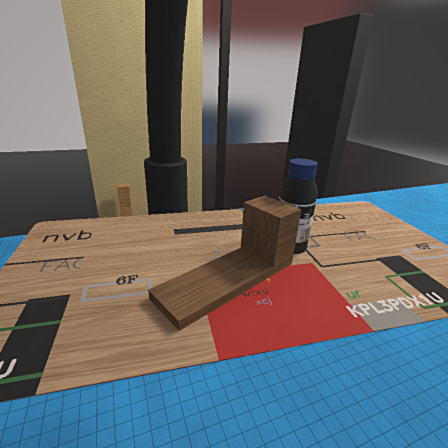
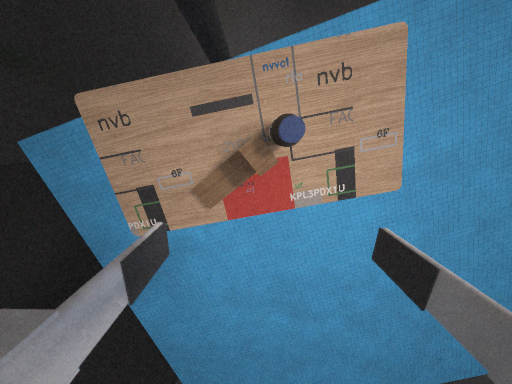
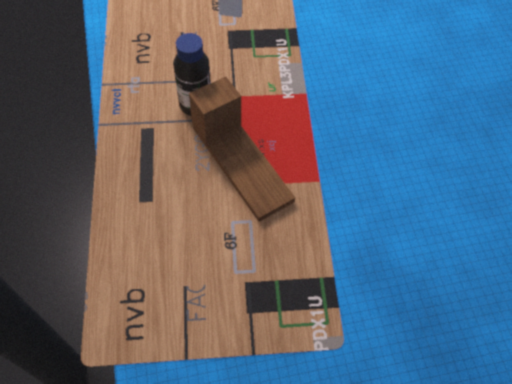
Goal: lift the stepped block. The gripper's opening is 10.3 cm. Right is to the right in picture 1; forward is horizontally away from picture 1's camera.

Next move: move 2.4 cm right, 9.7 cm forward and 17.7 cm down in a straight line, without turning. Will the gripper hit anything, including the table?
No.
